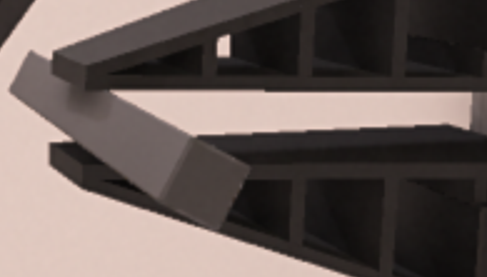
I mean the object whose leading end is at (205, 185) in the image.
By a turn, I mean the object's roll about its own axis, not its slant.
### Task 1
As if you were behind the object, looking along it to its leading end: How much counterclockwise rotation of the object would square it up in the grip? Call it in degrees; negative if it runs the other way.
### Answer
-27

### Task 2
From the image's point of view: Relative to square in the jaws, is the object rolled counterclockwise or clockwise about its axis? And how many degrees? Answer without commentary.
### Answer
clockwise, 27°

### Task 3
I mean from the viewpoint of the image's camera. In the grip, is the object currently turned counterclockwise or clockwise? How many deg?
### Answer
clockwise, 27°
